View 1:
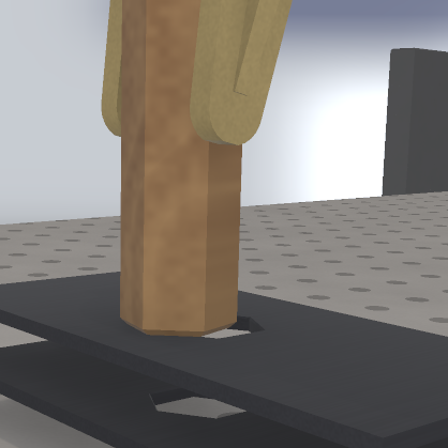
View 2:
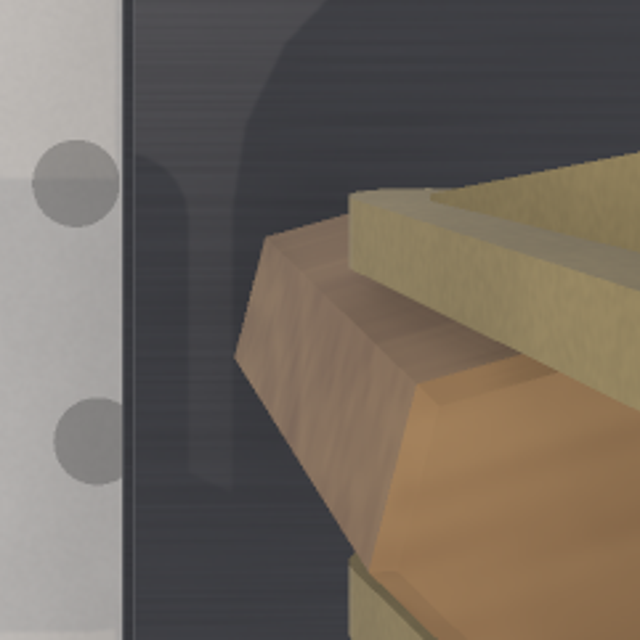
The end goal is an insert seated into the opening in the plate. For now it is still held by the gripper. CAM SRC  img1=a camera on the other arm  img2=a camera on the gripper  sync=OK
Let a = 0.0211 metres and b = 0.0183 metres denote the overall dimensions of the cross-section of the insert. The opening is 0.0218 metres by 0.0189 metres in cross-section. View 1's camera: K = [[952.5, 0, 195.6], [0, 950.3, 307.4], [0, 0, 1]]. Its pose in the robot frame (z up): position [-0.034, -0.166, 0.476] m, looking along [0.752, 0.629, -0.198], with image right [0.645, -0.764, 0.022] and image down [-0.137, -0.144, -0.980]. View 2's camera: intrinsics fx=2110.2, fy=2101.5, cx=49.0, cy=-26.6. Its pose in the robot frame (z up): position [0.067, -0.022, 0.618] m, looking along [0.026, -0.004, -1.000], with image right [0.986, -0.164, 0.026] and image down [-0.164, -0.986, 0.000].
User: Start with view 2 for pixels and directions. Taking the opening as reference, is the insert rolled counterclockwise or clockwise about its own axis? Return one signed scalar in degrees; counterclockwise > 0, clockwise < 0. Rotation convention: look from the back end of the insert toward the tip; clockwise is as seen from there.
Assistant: 16
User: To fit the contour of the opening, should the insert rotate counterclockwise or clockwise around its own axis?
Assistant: clockwise
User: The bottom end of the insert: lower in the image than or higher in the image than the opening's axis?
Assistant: higher
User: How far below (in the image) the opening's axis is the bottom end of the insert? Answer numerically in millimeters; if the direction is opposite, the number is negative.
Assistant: -1.4
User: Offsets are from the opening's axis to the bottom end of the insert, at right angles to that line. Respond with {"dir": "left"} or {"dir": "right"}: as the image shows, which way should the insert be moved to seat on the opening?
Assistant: {"dir": "right"}
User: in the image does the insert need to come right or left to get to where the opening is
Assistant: right
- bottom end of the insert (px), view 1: [178, 325]
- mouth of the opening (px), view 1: [206, 324]
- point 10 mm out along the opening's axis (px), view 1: [207, 270]
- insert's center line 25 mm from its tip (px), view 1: [180, 187]
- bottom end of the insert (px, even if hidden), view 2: [351, 321]
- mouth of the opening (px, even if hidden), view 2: [415, 337]
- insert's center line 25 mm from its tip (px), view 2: [409, 377]
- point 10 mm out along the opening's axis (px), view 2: [440, 358]
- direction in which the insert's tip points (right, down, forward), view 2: [-0.03, 0.00, 1.00]
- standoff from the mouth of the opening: 0.1 mm
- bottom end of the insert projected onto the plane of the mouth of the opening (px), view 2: [351, 321]
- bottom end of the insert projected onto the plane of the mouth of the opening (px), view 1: [178, 326]
